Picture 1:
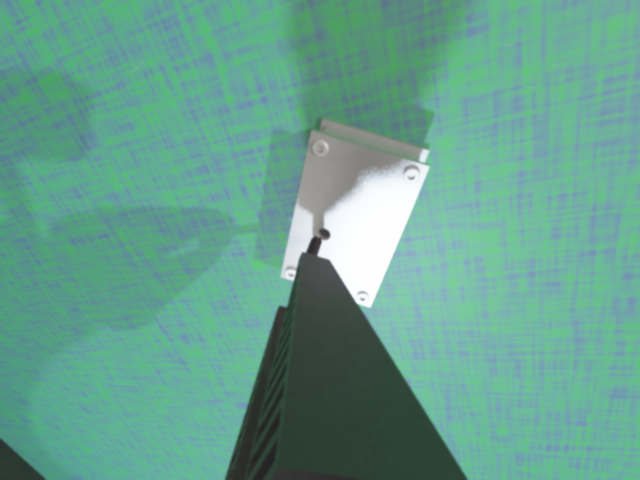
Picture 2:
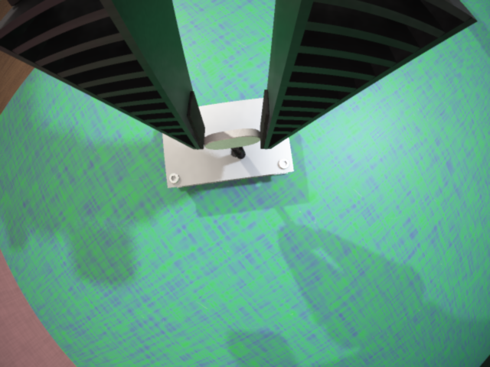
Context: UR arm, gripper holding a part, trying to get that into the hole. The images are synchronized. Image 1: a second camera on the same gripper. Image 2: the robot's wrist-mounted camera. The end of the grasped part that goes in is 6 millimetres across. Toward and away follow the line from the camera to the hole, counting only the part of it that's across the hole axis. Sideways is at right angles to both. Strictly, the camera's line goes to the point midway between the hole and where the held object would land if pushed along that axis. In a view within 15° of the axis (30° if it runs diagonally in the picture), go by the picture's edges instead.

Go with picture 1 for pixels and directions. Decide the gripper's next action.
Tilt the part's back end 3° to the left and 5° further from the camera, pivoting on its tip. Shift the part 1.9 mm to the right and 3.3 mm nearer to the camera. Then slide it straight in.
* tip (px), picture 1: [316, 241]
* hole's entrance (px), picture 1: [323, 234]
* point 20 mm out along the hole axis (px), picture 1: [313, 257]
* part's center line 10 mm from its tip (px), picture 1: [312, 251]
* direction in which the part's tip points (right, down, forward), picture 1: [0.17, -0.48, 0.86]
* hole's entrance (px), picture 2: [235, 152]
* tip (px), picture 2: [240, 154]
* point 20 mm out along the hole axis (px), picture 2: [234, 146]
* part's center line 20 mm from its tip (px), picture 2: [236, 147]
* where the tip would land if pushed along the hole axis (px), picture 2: [241, 155]
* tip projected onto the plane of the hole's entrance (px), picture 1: [317, 237]

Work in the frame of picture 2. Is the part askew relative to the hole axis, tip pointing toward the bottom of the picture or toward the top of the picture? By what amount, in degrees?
3° down

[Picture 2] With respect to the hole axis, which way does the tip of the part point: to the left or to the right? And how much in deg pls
5° right

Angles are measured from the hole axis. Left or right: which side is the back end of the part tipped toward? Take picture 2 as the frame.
Left
